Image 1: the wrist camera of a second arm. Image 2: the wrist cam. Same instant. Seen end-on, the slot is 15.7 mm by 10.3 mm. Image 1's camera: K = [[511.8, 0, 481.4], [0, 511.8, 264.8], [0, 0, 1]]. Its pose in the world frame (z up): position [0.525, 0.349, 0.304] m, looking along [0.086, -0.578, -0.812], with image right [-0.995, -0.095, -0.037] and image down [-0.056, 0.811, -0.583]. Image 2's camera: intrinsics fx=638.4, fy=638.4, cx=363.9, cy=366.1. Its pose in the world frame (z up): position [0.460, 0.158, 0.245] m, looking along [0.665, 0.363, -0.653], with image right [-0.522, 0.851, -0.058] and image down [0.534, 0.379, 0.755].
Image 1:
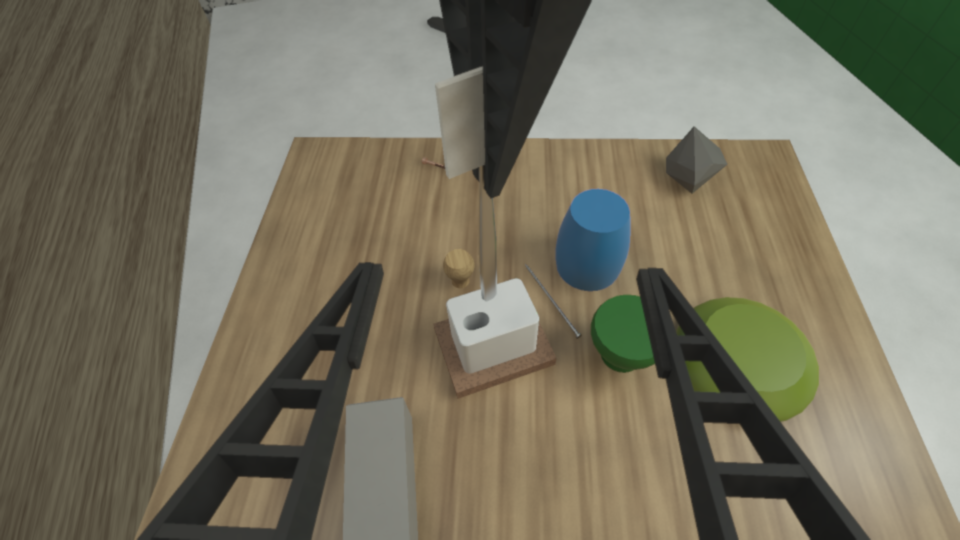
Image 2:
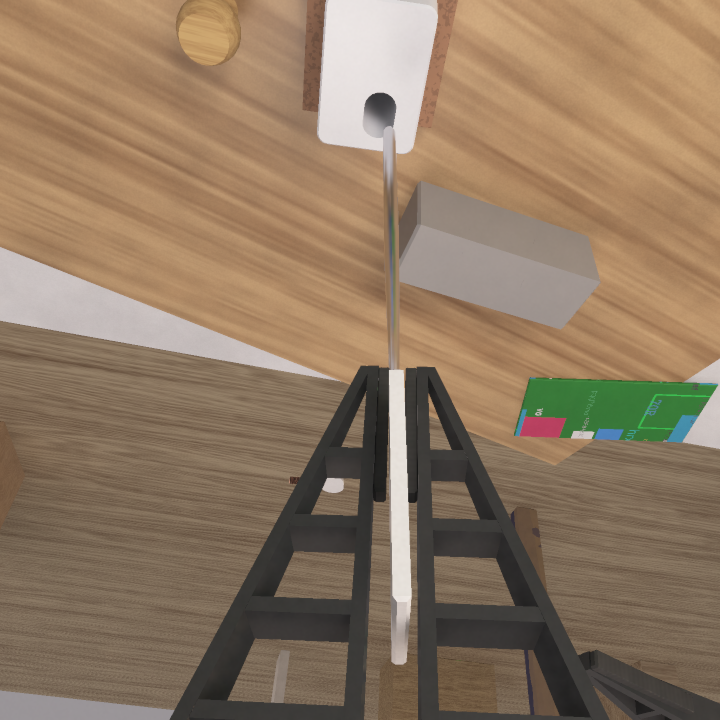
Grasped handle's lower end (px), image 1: [489, 298]
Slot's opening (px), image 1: [476, 321]
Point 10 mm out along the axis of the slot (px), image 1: [475, 312]
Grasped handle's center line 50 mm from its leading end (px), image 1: [487, 244]
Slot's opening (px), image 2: [379, 115]
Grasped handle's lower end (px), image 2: [388, 134]
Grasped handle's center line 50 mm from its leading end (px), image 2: [391, 244]
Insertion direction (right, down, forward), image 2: [0.06, -0.76, 0.65]
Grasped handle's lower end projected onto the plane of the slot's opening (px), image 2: [391, 94]
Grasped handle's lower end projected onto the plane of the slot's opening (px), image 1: [490, 321]
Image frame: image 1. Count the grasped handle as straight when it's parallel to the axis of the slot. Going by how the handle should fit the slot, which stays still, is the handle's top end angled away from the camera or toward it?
The top end is angled 3 degrees toward the camera.
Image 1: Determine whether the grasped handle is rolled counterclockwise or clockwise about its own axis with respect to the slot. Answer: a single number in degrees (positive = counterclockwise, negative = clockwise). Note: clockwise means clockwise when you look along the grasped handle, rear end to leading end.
8
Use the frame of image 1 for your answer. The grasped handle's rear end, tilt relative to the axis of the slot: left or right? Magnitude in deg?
0°
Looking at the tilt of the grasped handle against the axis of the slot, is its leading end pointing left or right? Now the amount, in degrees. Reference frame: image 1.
0°
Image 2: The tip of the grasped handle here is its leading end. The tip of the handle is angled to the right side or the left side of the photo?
It is angled to the left side.
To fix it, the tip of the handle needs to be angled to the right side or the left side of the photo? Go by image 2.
It needs to be angled to the right side.
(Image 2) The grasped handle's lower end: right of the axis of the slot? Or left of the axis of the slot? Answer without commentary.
Right
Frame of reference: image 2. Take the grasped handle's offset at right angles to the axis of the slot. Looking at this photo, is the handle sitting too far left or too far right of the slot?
It's sitting too far right.
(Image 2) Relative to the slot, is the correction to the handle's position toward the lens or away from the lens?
Away from the lens
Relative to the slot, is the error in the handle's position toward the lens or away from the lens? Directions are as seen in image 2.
Toward the lens
